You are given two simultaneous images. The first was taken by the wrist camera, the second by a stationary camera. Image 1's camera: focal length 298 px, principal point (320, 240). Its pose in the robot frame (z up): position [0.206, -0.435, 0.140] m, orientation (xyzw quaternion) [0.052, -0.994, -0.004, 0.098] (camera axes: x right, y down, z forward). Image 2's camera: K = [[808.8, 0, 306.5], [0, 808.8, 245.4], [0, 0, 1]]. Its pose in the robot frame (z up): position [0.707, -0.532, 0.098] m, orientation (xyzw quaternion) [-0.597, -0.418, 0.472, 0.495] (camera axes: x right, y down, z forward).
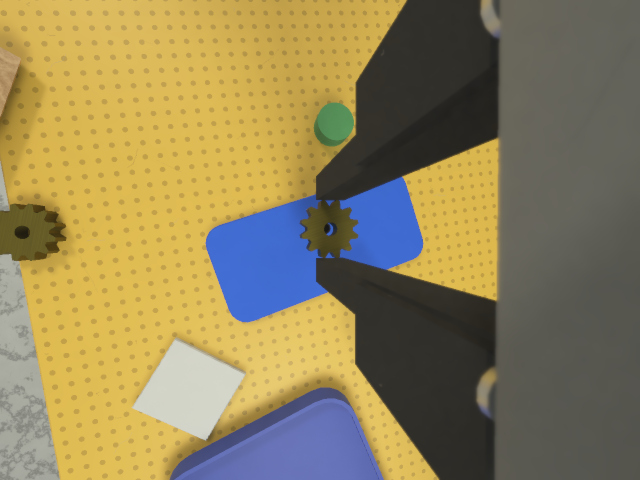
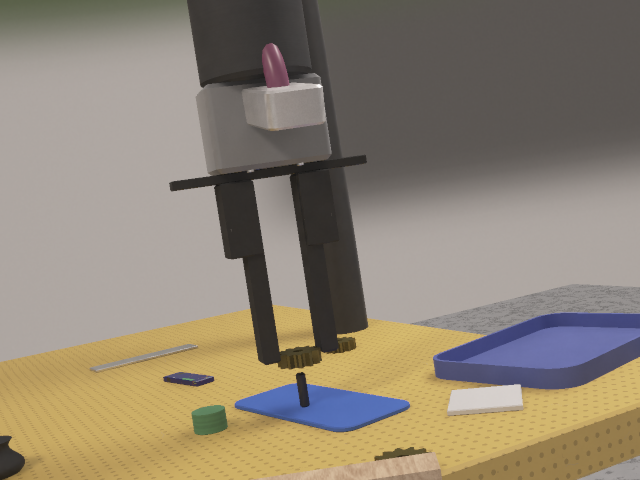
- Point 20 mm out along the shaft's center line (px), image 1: (334, 227)
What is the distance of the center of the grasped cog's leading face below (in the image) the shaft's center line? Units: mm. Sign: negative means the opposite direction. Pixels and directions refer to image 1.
0.8
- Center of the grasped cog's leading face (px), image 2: (300, 363)
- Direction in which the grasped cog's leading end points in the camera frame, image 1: [-0.19, -0.02, 0.98]
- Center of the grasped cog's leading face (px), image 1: (326, 229)
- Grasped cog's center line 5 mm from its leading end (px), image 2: (299, 356)
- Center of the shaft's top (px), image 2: (300, 373)
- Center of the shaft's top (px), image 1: (325, 228)
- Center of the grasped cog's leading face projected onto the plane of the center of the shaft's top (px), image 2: (301, 373)
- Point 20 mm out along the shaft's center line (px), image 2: (295, 344)
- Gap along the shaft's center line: 6.3 mm
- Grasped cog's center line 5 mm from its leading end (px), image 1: (328, 229)
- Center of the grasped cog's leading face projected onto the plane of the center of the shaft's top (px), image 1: (324, 229)
